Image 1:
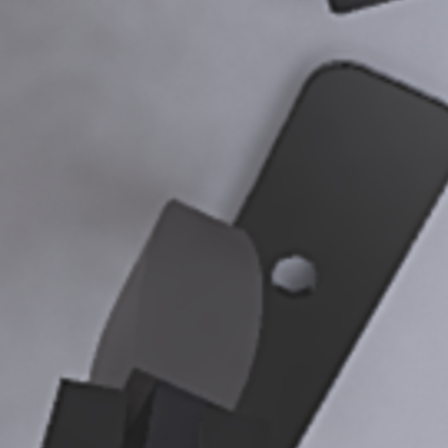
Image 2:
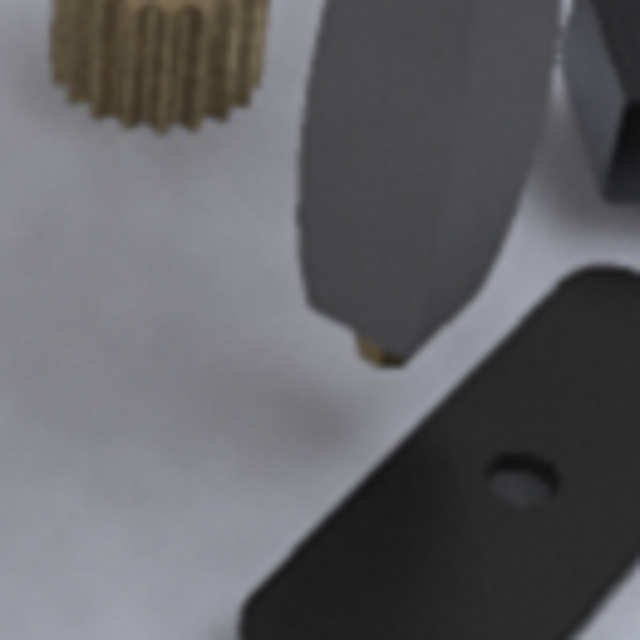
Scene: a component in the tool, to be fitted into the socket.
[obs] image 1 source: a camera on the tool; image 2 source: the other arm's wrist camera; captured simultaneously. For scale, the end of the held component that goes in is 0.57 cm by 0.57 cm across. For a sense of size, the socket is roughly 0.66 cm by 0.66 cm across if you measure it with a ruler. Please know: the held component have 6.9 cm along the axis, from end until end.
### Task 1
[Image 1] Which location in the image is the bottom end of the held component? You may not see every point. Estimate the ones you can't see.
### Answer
(193, 232)
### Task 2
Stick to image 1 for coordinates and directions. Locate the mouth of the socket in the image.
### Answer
(294, 278)
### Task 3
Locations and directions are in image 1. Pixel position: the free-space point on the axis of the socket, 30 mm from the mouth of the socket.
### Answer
(298, 385)
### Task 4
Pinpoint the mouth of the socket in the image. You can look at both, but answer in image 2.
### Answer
(523, 476)
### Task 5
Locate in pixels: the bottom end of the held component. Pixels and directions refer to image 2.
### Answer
(385, 349)
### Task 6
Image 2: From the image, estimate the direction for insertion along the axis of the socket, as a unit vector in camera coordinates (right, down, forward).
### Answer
[-0.06, 0.67, 0.74]
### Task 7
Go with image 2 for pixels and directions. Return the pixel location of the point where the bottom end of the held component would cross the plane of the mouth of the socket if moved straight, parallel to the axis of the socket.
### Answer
(379, 383)
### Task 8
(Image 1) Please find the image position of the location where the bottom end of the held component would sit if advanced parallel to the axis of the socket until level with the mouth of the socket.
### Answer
(195, 220)
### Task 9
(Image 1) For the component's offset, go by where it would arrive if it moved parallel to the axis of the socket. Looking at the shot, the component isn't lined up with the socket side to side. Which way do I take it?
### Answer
Right
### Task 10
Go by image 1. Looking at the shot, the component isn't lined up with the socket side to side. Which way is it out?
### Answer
Left
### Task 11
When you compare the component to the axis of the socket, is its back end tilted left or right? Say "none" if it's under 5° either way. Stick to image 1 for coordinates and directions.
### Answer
none
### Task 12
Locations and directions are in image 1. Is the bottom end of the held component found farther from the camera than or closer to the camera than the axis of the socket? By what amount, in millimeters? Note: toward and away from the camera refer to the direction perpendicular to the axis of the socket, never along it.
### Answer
8.2 mm closer
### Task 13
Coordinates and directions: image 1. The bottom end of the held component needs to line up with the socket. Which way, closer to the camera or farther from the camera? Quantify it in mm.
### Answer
8.2 mm farther
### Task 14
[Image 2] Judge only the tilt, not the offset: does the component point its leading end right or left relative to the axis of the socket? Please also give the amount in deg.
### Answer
0°
